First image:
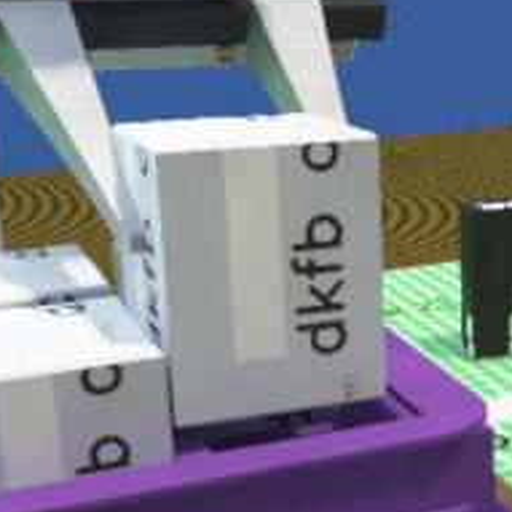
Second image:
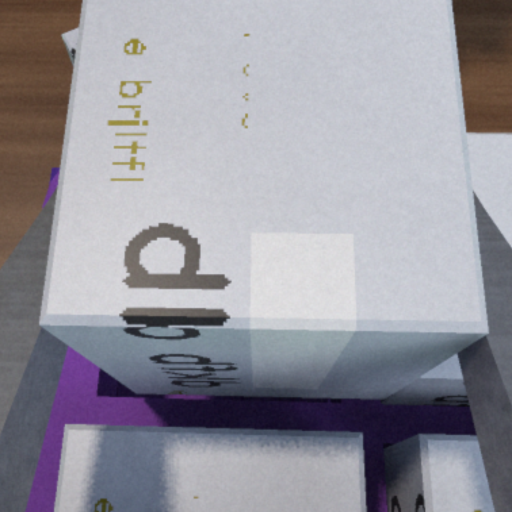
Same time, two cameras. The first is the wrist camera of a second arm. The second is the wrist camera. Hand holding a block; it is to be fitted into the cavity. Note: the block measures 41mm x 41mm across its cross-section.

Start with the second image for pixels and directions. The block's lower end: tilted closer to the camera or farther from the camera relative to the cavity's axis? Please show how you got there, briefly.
Lower end at (260, 280)
50 mm back along its center line: (262, 135)
If it were straight, that would be at (275, 117)
The difference has a component of 17.6 px closer to the camera
At about 8.17 px/mm, that's 17.6 / 8.17 = 2.2 mm
Its top leans asin(2.2 / 50) = 3° that way, so its lower end points farther from the camera
Answer: Farther
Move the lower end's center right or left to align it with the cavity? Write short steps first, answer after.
Lower end at (260, 280), cavity at (223, 283)
Gap along the axis ≈ 3.8 mm
Pushed straight in, it lands at (260, 287)
Its miss has a component of 36.7 px right
Scale that way ≈ 5.45 px/mm
Offset = 36.7 / 5.45 = 6.7 mm
Answer: Left
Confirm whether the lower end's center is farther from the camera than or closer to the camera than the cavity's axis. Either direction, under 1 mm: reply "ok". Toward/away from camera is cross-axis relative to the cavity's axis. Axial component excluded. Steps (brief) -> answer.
The second image: lower end at (260, 280), cavity at (223, 283)
The first image: lower end at (254, 386), cavity at (288, 399)
Let g be the gap along the axis, d the offset away from the second image's camera, and s the offset to the right in the second image
s ≈ 6.7 mm
In the second image it looks 0.1 mm out along the axis: 0.33 g + 0.94 d - 0.08 s = 0.1
In the first image it looks 3.1 mm out along the axis: 0.94 g - 0.33 d - 0.1 s = 3.1
Solving: g = 3.8 mm, d = -0.7 mm
Answer: ok
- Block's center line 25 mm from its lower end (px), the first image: (247, 264)
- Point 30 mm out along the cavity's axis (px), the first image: (279, 256)
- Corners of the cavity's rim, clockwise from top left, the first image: (162, 384), (351, 354), (424, 415), (212, 453)
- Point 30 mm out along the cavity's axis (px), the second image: (218, 212)
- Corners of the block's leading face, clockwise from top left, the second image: (158, 179), (367, 181), (378, 394), (142, 389)
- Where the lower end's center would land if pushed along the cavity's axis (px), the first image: (255, 403)
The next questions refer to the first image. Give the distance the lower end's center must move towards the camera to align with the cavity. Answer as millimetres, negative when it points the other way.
-1.3
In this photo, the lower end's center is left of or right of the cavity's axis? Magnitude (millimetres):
6.6 mm left
